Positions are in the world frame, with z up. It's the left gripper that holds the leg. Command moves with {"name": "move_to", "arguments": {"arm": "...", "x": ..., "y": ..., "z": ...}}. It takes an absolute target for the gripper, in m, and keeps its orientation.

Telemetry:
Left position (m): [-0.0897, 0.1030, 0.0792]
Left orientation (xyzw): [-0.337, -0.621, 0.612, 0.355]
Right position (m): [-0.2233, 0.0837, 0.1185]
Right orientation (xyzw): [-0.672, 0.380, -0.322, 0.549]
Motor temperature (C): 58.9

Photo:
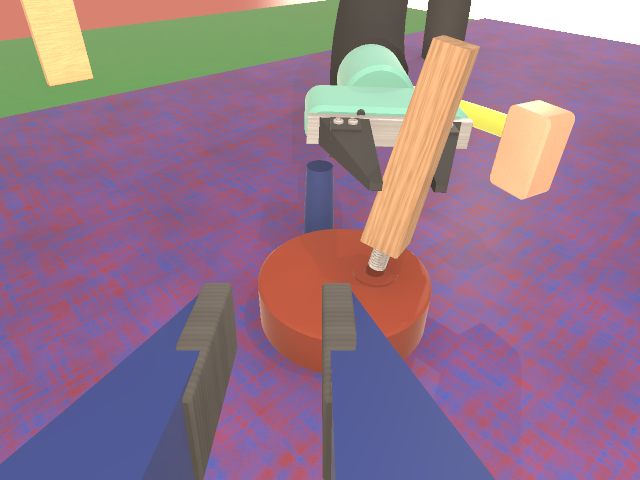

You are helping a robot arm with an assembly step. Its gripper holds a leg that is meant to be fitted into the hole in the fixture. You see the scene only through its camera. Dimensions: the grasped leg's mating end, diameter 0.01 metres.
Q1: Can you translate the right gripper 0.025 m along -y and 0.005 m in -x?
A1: {"name": "move_to", "arguments": {"arm": "right", "x": -0.2283, "y": 0.0587, "z": 0.1185}}
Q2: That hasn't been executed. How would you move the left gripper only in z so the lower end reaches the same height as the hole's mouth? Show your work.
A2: Now at [-0.0897, 0.1030, 0.0792]
Move by [0.0000, 0.0000, -0.0010]
x: -0.0897 + 0.0000 = -0.0897
y: 0.1030 + 0.0000 = 0.1030
z: 0.0792 - 0.0010 = 0.0782
Answer: {"name": "move_to", "arguments": {"arm": "left", "x": -0.0897, "y": 0.1030, "z": 0.0782}}
